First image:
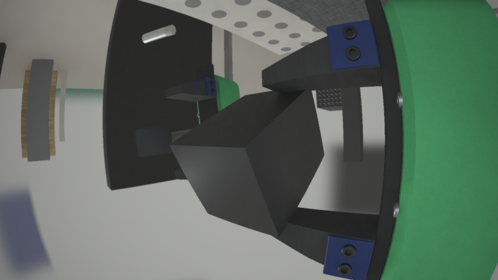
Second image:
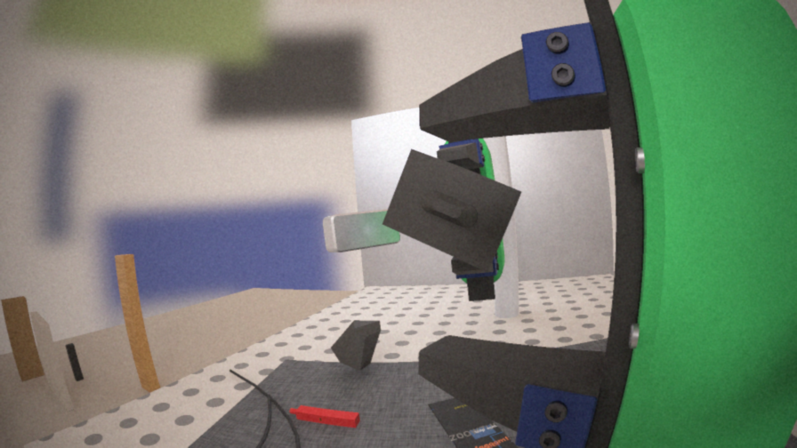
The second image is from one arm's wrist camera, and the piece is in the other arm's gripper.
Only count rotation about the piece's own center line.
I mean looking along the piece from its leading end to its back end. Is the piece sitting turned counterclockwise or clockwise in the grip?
Clockwise

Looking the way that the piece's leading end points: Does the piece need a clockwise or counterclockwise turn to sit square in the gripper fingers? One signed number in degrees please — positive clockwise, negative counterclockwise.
30

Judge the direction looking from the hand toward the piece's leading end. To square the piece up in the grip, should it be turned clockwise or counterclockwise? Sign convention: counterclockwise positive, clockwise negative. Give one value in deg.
-30

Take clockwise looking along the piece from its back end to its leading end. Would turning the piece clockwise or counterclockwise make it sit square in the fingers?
Clockwise
